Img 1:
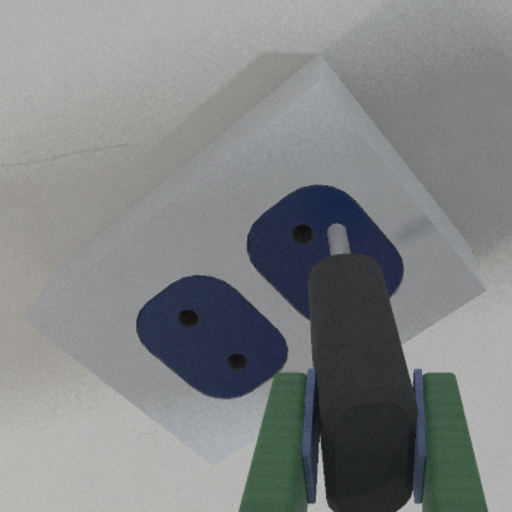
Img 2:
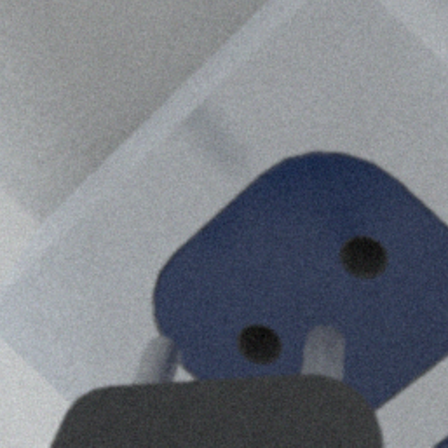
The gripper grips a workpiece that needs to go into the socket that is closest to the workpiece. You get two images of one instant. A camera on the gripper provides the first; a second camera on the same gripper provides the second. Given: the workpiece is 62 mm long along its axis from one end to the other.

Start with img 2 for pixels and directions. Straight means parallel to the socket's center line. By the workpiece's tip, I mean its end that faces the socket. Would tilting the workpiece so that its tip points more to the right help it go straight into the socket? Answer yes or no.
yes

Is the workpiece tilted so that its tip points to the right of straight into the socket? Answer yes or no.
no

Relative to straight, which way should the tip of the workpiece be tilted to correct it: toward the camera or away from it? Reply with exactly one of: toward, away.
toward

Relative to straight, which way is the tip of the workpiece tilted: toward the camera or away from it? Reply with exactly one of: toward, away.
away

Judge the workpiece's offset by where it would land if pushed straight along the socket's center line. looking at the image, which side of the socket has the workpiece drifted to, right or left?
left

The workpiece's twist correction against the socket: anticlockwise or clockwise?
The twist correction is anticlockwise.

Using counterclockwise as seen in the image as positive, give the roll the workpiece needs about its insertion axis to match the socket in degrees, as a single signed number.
37

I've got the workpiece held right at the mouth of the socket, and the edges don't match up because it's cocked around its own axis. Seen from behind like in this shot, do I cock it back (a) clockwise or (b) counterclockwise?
b
